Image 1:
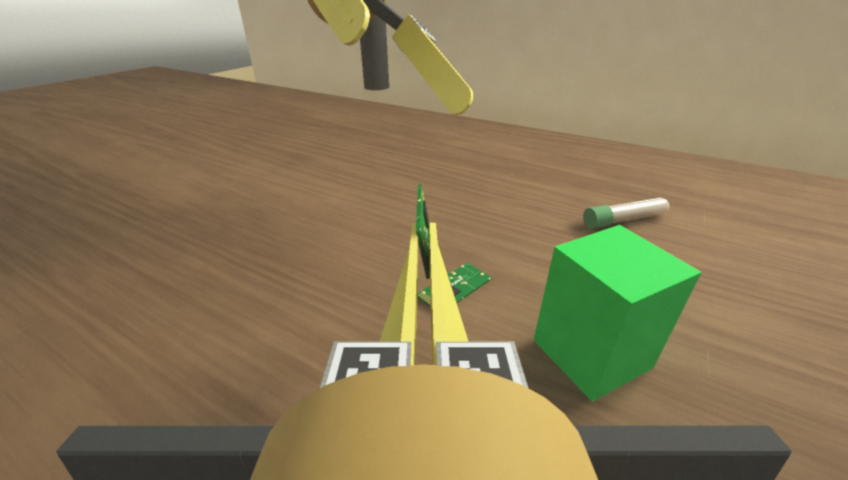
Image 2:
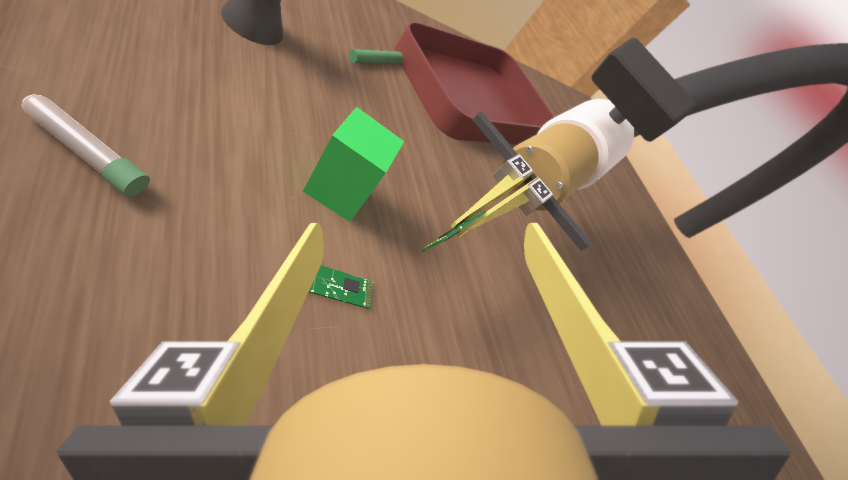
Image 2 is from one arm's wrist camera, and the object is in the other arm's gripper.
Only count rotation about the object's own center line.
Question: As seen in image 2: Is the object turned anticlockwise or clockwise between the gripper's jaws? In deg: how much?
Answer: Clockwise, 10°
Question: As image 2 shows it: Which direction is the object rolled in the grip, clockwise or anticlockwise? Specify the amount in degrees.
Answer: Clockwise, 10°
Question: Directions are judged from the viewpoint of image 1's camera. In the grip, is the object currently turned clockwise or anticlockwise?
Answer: Anticlockwise
